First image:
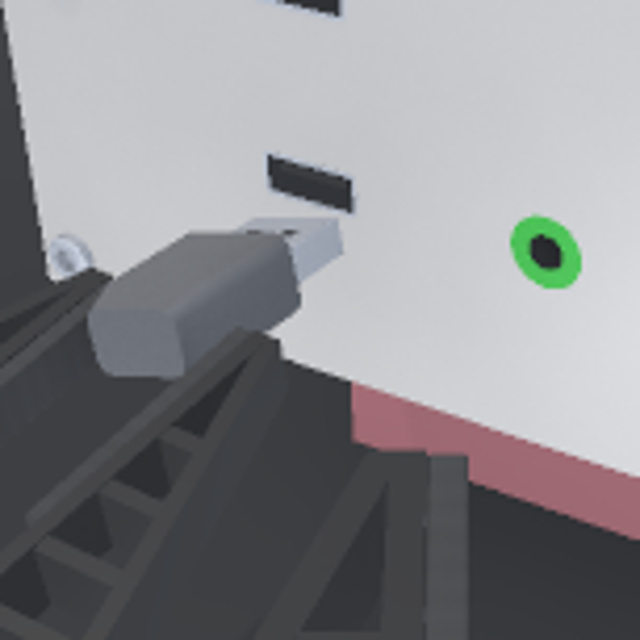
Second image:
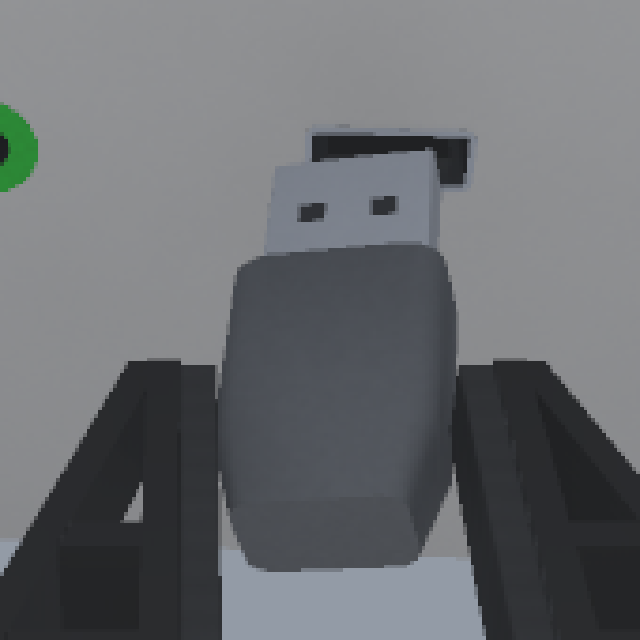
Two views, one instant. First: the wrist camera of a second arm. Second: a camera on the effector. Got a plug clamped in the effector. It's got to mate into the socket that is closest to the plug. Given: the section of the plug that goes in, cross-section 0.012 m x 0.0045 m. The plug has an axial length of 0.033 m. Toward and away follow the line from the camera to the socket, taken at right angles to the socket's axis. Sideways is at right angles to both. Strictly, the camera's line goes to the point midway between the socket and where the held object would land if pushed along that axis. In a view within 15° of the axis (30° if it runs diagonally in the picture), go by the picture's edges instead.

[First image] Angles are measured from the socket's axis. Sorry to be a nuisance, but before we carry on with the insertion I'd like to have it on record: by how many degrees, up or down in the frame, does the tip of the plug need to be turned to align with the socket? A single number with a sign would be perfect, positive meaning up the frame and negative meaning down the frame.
+3°
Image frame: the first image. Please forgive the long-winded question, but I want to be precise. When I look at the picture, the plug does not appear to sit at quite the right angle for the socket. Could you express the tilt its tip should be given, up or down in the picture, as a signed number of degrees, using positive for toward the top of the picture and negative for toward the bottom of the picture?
+3°
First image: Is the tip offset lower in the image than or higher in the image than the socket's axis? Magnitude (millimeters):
Lower, 4 mm
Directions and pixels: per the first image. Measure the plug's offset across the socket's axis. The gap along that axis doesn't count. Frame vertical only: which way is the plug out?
Toward the bottom
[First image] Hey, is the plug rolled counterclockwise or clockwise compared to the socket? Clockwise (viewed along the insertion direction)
Counterclockwise
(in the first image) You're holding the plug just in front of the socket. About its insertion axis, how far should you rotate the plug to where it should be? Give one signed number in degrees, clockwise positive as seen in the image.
+14°
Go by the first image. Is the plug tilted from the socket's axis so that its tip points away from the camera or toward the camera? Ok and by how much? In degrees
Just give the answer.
Away, 8°
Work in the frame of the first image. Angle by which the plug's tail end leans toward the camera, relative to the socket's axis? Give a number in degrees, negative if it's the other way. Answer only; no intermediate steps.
8
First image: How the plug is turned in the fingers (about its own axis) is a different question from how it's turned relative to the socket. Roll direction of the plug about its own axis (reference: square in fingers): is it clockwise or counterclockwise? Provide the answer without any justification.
Counterclockwise
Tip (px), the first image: [299, 234]
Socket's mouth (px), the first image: [310, 184]
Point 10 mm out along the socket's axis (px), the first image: [261, 220]
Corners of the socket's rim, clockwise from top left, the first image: [266, 154], [351, 178], [353, 213], [270, 189]
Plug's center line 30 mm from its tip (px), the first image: [152, 332]
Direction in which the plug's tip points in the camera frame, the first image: [0.46, -0.46, 0.76]
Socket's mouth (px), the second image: [389, 159]
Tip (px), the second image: [358, 177]
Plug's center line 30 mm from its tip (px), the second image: [328, 496]
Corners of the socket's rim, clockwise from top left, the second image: [313, 132], [470, 137], [464, 186], [310, 181]
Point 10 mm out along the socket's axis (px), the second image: [392, 238]
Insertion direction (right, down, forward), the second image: [0.06, -0.70, 0.71]
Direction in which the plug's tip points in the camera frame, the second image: [0.12, -0.78, 0.61]
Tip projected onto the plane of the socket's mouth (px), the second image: [357, 128]
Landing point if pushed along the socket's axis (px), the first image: [329, 210]
